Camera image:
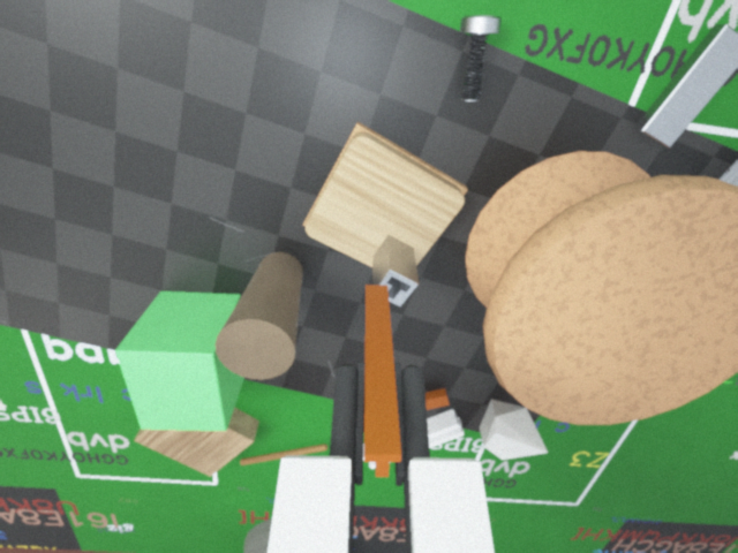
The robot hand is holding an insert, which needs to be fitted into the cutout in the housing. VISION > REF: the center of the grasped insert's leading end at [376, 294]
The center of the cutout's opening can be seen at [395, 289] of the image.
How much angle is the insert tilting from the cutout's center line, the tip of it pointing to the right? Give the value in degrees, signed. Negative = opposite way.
-1
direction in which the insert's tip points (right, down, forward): [0.00, -0.51, 0.86]
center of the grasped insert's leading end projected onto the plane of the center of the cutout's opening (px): [376, 279]
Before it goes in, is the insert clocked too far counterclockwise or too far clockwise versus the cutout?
counterclockwise
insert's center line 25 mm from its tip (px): [377, 332]
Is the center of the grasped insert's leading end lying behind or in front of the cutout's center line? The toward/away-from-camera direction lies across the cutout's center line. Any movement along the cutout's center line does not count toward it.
in front
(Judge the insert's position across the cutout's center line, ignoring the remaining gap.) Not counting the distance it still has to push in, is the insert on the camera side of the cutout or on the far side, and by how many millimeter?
On the camera side, 6 mm.
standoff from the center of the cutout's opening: 10 mm
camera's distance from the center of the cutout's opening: 17.7 cm
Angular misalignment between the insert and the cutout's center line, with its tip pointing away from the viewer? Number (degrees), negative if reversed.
4
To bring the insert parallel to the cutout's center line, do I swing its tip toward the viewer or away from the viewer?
toward
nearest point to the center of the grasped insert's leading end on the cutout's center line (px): [396, 304]
